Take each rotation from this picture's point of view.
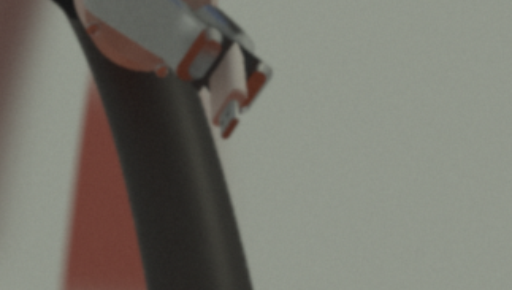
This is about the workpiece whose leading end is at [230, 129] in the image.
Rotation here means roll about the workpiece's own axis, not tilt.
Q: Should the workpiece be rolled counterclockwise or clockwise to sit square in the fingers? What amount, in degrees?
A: clockwise, 17.9°
